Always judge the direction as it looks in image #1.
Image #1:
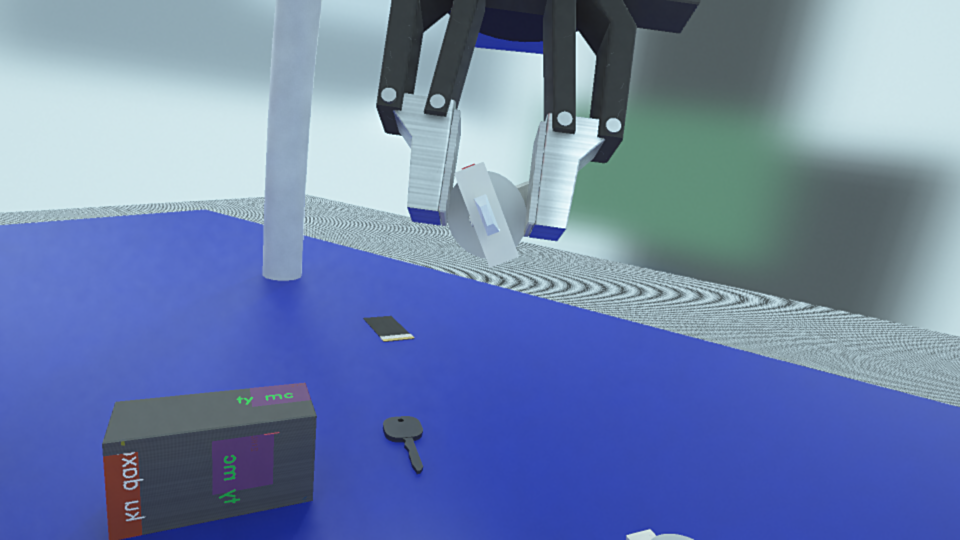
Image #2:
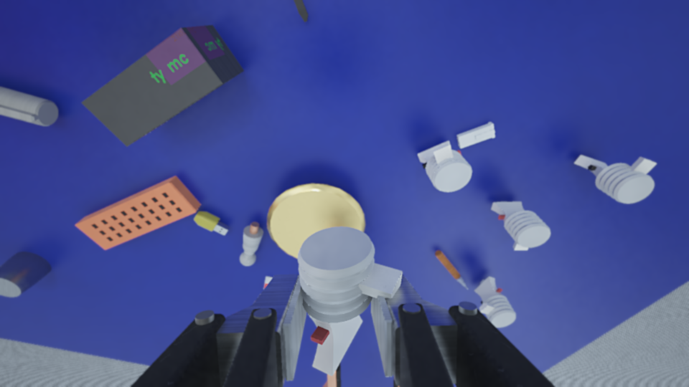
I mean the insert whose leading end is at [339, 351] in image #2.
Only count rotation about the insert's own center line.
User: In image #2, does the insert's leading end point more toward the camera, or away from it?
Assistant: away
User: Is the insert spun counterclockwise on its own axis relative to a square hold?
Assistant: yes
